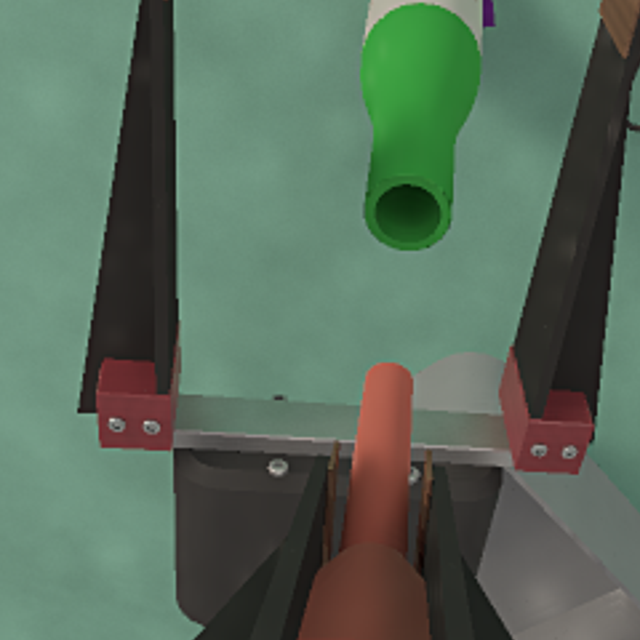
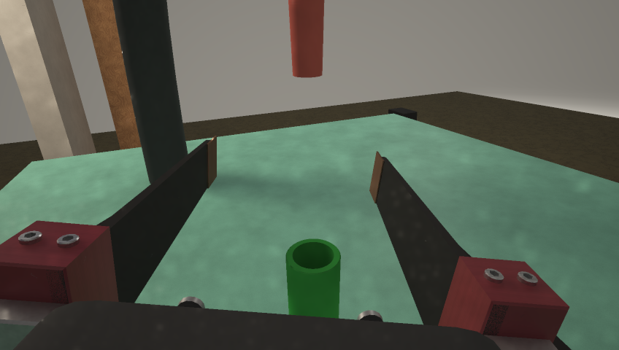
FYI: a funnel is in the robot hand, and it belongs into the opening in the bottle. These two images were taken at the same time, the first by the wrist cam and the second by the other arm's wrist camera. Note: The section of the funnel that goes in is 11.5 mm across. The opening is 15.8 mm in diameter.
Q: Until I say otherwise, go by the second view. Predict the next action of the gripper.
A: Shift the funnel 5.7 mm toward the viewer. Then push it straight in.
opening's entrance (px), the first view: (407, 214)
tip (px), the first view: (389, 380)
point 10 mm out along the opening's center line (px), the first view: (405, 239)
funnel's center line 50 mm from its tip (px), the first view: (370, 585)
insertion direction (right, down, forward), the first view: [0.04, -0.76, 0.64]
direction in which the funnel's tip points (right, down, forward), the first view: [0.04, -0.76, 0.64]
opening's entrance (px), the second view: (313, 254)
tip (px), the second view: (307, 74)
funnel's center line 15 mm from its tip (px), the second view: (306, 22)
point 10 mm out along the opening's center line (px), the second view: (312, 233)
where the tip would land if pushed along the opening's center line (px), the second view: (310, 245)
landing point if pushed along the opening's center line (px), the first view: (406, 192)

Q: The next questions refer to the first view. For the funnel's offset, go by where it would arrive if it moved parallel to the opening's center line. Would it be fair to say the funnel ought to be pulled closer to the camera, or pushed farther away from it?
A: pushed
